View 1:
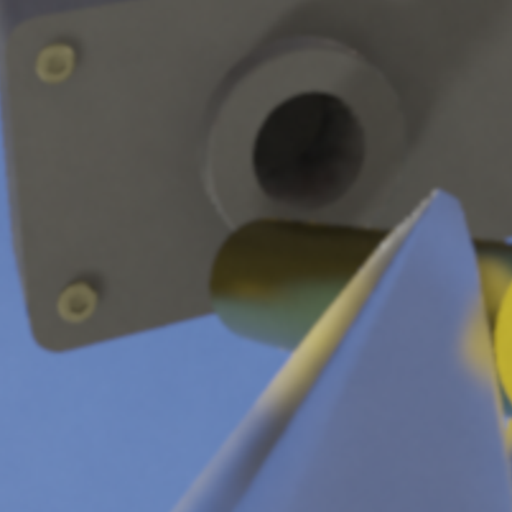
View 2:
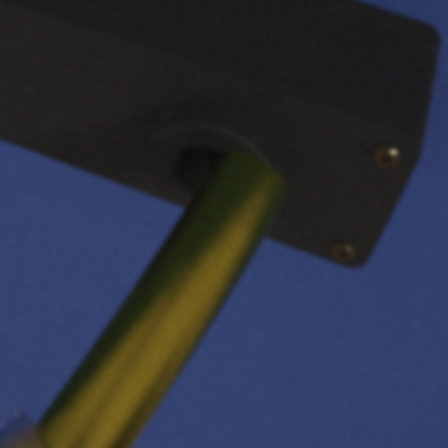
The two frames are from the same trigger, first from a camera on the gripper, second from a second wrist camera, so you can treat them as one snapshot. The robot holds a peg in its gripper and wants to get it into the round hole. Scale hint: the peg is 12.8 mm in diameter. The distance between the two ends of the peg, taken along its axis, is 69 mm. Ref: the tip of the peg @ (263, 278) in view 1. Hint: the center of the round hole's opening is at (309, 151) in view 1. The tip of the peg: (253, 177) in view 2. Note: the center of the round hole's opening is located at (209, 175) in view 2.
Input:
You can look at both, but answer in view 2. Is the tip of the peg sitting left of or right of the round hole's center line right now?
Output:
right
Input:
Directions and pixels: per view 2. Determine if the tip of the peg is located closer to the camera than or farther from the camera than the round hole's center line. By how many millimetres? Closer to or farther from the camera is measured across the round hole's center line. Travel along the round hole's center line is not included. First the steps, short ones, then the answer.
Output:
View 2: leading end at (253, 177), round hole at (209, 175)
View 1: leading end at (263, 278), round hole at (309, 151)
Let g be the gap along the axis, d the offset away from view 2's camera, and s the offset to the right in view 2
s ≈ 6.8 mm
In view 2 it looks -2.6 mm out along the axis: 0.77 g + 0.64 d - 0.02 s = -2.6
In view 1 it looks 5.9 mm out along the axis: 0.34 g - 0.69 d - 0.64 s = 5.9
Solving: g = 6.5 mm, d = -11.7 mm
Final answer: closer, 11.7 mm
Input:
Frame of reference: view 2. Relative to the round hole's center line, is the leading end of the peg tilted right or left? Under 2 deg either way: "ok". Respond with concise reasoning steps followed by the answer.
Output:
Leading end at (253, 177)
30 mm back along its center line: (152, 336)
If it were straight, that would be at (185, 334)
The difference has a component of 28.4 px left
At about 7.15 px/mm, that's 28.4 / 7.15 = 4.0 mm
Its tail end leans asin(4.0 / 30) = 8° that way, so its leading end points right
Final answer: right
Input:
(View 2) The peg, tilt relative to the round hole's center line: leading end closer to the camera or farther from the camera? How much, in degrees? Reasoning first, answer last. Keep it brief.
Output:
If it were straight, the peg would be seen about 49° from end-on
It's seen about 62° from end-on
Its tail end leans 62 - 49 = 13° farther from the camera, so its leading end points closer to the camera
Final answer: closer, 13 deg
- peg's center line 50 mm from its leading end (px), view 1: (459, 316)
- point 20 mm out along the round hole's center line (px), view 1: (354, 197)
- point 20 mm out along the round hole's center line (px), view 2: (167, 264)
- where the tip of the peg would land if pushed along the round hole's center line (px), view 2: (264, 149)
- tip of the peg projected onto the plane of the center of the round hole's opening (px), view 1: (252, 260)
